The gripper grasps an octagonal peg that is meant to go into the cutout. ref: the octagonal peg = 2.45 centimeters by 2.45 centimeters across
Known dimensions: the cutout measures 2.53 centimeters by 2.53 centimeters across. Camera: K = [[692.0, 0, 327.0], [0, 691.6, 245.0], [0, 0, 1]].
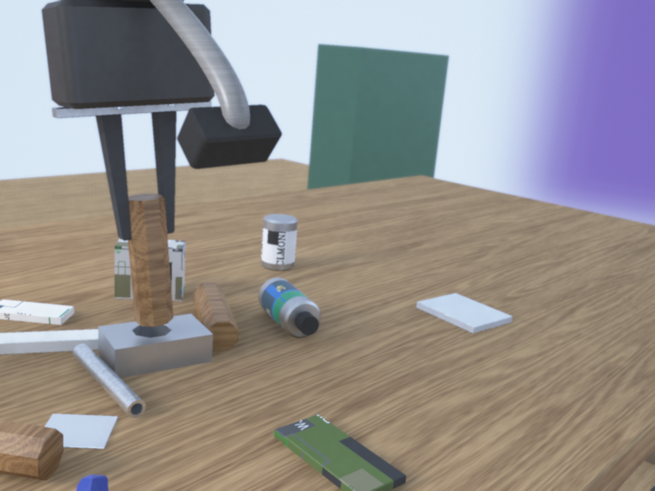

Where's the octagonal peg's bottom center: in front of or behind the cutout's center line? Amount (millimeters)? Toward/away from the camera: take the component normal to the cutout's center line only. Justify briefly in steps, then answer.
Bottom at (154, 320), cutout at (151, 329)
Gap along the axis ≈ 9.0 mm
Pushed straight in, it lands at (154, 332)
Its miss has a component of 2.5 px toward the viewer
Scale that way ≈ 0.55 px/mm
Offset = 2.5 / 0.55 = 4.5 mm
So: in front, 4.5 mm
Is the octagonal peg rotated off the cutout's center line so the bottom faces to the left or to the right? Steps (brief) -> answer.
Bottom at (154, 320)
50 mm back along its center line: (148, 252)
If it were straight, that would be at (155, 253)
The difference has a component of 6.5 px to the left
At about 1.49 px/mm, that's 6.5 / 1.49 = 4.4 mm
Its rear end leans asin(4.4 / 50) = 5° that way, so its bottom points to the right
So: right
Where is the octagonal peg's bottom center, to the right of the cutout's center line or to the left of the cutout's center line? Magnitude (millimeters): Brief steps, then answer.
Bottom at (154, 320), cutout at (151, 329)
Gap along the axis ≈ 9.0 mm
Pushed straight in, it lands at (154, 332)
Its miss has a component of 2.6 px to the right
Scale that way ≈ 1.44 px/mm
Offset = 2.6 / 1.44 = 1.8 mm
So: right, 1.8 mm
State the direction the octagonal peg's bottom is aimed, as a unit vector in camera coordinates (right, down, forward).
[0.01, 0.96, 0.27]
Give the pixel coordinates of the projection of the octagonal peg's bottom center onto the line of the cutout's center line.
(151, 318)
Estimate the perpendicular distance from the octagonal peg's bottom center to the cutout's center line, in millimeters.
4.9 mm
